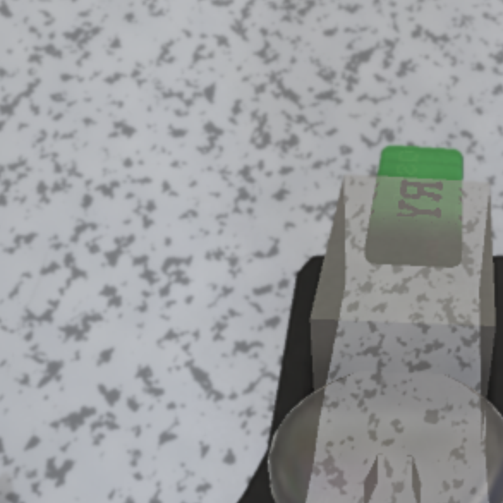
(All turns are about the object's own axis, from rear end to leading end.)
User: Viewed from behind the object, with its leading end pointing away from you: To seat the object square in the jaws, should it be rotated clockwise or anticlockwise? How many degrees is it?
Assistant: 6 deg anticlockwise
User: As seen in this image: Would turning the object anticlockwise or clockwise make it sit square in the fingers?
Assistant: anticlockwise
